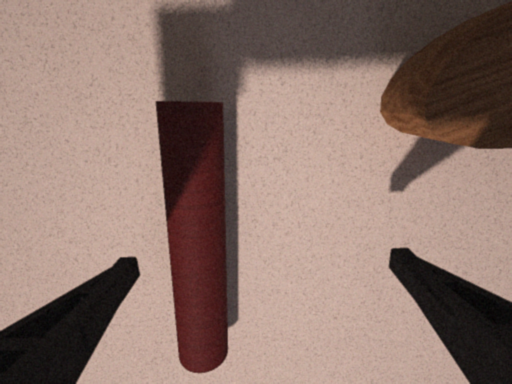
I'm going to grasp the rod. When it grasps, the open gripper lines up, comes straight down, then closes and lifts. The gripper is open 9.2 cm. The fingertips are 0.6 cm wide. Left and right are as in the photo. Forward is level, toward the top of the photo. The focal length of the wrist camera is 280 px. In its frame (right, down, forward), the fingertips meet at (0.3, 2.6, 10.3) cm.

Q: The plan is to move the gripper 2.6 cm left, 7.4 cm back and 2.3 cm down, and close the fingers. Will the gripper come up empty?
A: Yes.

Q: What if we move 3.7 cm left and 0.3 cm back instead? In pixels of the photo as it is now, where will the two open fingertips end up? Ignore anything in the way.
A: (42, 271) and (288, 264)

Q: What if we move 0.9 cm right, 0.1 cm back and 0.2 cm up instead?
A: (160, 272) and (415, 264)

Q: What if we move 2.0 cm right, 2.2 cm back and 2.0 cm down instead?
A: (205, 284) and (406, 278)
